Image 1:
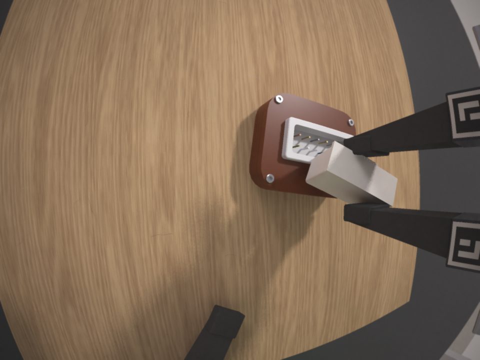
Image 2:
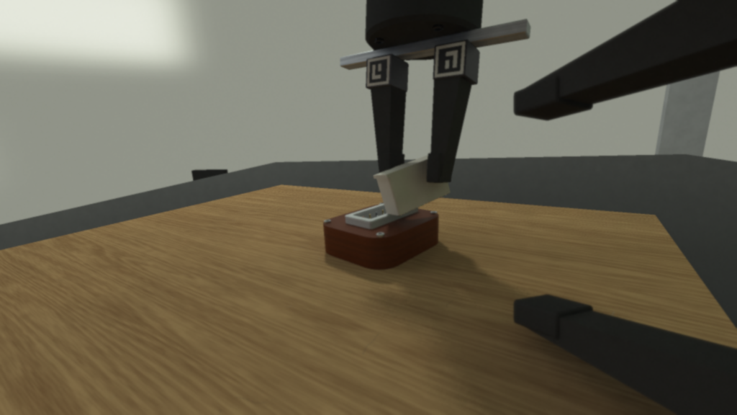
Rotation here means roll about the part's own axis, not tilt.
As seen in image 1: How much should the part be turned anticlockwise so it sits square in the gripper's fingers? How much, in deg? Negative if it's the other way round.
25
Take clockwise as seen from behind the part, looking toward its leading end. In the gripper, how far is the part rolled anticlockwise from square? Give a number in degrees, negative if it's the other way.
-25
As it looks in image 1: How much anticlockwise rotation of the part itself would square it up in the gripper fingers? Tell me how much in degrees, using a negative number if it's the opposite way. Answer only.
25
